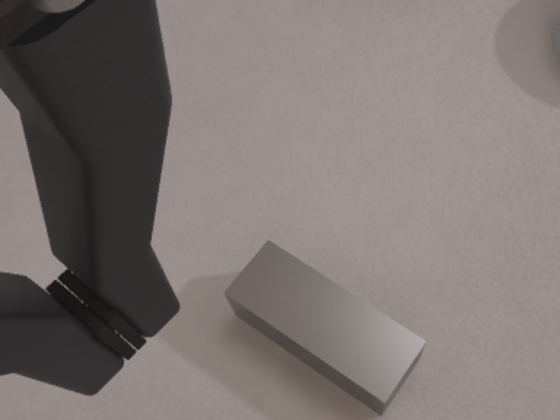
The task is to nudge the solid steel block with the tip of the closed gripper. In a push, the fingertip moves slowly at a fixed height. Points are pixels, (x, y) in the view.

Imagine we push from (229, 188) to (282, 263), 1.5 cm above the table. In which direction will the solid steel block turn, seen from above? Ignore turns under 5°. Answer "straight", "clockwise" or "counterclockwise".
straight
